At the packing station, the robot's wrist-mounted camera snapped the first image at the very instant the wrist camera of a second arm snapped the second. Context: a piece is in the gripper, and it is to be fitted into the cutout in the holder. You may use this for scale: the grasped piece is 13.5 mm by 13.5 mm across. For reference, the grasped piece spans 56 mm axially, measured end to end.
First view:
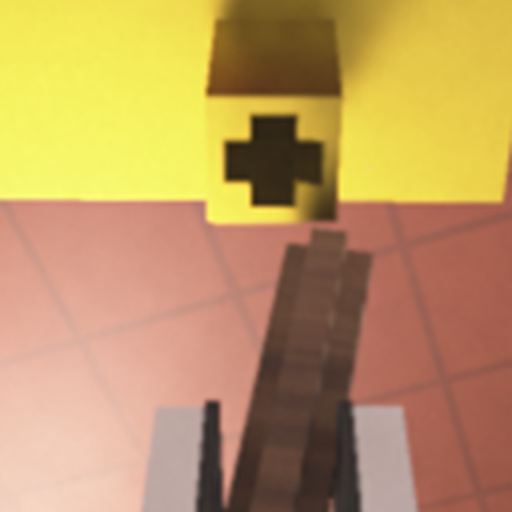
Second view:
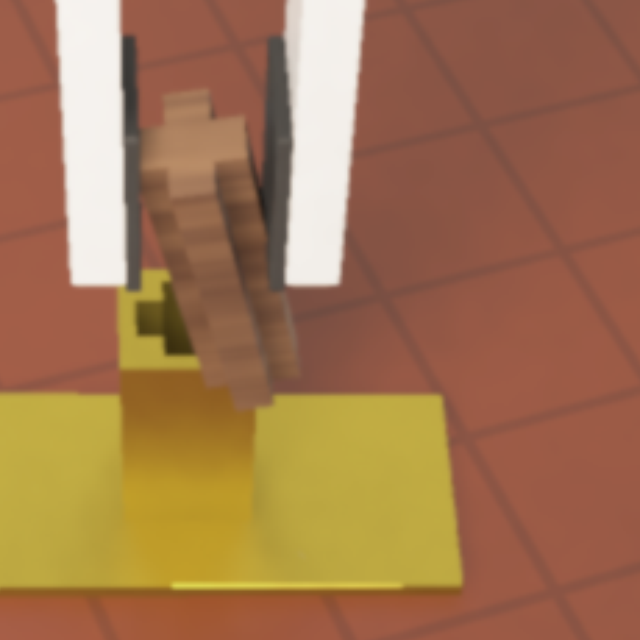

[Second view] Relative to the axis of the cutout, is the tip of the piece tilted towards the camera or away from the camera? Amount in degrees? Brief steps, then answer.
If it were straight, the piece would be seen about 45° from end-on
It's seen about 27° from end-on
Its rear end leans 45 - 27 = 18° towards the camera, so its tip points away from the camera
Answer: 18° away
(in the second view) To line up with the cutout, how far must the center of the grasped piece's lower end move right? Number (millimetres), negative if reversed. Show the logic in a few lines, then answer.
Tip at [252, 364], cutout at [187, 318]
Gap along the axis ≈ 4.6 mm
Pushed straight in, it lands at [251, 388]
Its miss has a component of 65.5 px right
Scale that way ≈ 6.82 px/mm
Offset = 65.5 / 6.82 = 9.6 mm
Answer: -9.6
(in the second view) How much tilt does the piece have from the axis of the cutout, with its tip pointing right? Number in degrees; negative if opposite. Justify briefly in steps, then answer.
Tip at [252, 364]
50 mm back along its center line: [197, 173]
If it were straight, that would be at [265, 63]
The difference has a component of 65.2 px left
At about 8.23 px/mm, that's 65.2 / 8.23 = 7.9 mm
Its rear end leans asin(7.9 / 50) = 9° that way, so its tip points right
Answer: 9
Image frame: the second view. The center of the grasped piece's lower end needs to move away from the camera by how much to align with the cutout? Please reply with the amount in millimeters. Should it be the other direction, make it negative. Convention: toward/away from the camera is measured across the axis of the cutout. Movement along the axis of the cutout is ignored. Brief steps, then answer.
The second view: tip at [252, 364], cutout at [187, 318]
The first view: tip at [329, 259], cutout at [273, 162]
Let g be the gap along the axis, d the offset away from the second view's camera, and s the offset to the right in the second view
s ≈ 9.6 mm
In the second view it looks -6.1 mm out along the axis: 0.73 g + 0.69 d - 0.01 s = -6.1
In the first view it looks 14.6 mm out along the axis: 0.43 g - 0.9 d + 0.05 s = 14.6
Solving: g = 4.5 mm, d = -13.5 mm
Answer: 13.5
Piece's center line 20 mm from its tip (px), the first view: [308, 361]
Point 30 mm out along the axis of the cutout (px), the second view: [188, 150]
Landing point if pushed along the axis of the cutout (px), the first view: [328, 244]
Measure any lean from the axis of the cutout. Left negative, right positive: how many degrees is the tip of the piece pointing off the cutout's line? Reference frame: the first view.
11°
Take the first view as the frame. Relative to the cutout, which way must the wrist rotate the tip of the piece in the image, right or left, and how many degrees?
Left, 11 degrees
